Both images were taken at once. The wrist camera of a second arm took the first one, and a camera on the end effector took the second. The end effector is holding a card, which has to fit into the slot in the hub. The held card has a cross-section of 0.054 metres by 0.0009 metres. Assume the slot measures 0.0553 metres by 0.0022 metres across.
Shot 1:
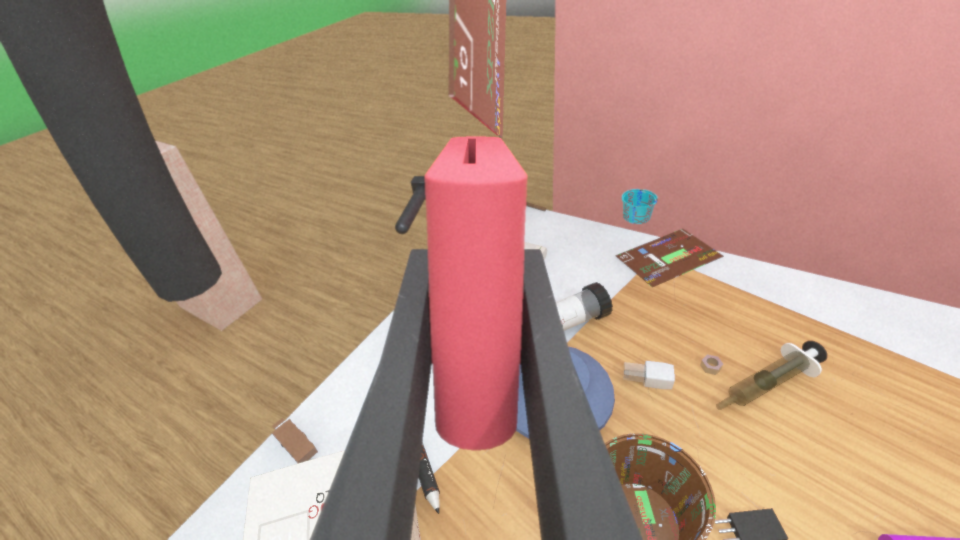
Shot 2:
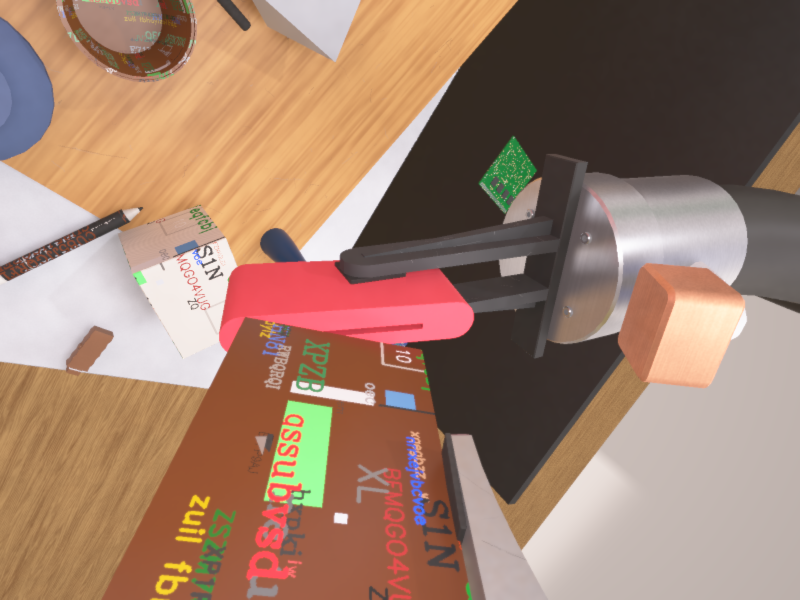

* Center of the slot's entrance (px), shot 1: (471, 147)
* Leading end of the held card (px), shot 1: (482, 122)

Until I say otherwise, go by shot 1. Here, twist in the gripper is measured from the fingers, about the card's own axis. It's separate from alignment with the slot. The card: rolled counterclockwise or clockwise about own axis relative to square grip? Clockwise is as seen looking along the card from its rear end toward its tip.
Clockwise

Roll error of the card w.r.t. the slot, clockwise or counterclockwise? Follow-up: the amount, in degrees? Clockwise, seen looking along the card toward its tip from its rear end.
Clockwise, 12 degrees
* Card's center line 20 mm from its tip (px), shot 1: (484, 22)
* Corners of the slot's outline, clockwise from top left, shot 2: (248, 337), (422, 323), (421, 328), (248, 343)

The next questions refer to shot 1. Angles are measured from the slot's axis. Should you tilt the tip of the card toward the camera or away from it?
away
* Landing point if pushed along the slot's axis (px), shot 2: (334, 326)

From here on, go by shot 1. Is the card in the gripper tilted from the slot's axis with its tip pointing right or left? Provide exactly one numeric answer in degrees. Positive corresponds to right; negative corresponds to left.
-1

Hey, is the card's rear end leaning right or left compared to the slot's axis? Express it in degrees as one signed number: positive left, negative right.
-1
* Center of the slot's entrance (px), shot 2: (339, 332)
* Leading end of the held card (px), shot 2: (336, 334)
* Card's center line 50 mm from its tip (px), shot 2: (321, 458)

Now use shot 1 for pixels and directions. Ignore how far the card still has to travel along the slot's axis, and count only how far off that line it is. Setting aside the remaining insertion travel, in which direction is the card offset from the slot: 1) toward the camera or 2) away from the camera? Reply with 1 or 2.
2

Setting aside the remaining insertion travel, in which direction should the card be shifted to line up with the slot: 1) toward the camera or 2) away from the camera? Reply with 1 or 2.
1
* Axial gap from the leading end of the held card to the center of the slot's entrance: 5 mm
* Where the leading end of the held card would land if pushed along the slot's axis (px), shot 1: (482, 147)
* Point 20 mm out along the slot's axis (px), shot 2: (348, 369)

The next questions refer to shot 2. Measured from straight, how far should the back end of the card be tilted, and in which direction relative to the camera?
3°, away from the camera

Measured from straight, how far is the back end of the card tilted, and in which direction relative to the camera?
3°, toward the camera

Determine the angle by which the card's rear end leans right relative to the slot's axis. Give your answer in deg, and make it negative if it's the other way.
-10

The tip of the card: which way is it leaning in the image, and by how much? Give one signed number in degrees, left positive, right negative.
-10°

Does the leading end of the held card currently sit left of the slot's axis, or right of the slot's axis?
Left

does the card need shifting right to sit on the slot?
yes
